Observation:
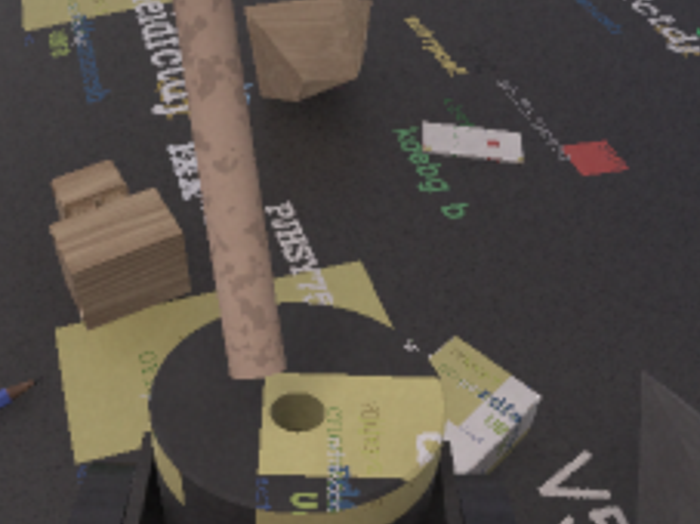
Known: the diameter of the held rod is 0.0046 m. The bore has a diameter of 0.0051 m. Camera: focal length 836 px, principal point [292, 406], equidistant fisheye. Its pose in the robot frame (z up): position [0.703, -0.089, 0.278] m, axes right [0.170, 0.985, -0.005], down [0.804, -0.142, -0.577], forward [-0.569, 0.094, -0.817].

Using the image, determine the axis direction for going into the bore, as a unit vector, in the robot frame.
[0.17, -0.05, -0.98]

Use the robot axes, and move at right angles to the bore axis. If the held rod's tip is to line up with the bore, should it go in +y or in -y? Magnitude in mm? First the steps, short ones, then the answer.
Move right ≈ 3.4 mm, along [0.17, 0.99, -0.02]
Move away from the camera ≈ 2.8 mm, along [-0.97, 0.16, -0.17]
y: 3.4 × 0.99 + 2.8 × 0.16 = 3.8 mm
Answer: 3.8 mm +y

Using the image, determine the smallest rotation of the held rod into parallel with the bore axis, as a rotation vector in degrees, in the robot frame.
[-4, 31, -2]

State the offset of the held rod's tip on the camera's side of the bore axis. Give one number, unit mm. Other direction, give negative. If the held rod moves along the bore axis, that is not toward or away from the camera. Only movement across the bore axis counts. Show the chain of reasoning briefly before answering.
Tip at [258, 371], bore at [297, 411]
Gap along the axis ≈ 7.4 mm
Pushed straight in, it lands at [259, 433]
Its miss has a component of 22.4 px towards the camera
Scale that way ≈ 8.06 px/mm
Offset = 22.4 / 8.06 = 2.8 mm
Answer: 2.8

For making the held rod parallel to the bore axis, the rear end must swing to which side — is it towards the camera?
Yes

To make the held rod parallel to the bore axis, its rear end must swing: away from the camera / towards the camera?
Towards

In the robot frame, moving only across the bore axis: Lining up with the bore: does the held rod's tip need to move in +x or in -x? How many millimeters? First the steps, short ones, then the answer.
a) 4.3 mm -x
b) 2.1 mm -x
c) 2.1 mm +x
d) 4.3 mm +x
Move right ≈ 3.4 mm, along [0.17, 0.99, -0.02]
Move away from the camera ≈ 2.8 mm, along [-0.97, 0.16, -0.17]
x: 3.4 × 0.17 + 2.8 × -0.97 = -2.1 mm
Answer: b

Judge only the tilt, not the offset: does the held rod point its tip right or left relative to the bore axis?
Right

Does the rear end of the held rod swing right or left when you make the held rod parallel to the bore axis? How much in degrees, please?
9° right

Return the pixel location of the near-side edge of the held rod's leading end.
[255, 378]

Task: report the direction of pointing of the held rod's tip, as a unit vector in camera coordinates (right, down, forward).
[0.14, 0.96, 0.26]

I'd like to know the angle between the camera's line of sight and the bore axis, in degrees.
45

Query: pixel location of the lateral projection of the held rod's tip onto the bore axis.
[299, 349]
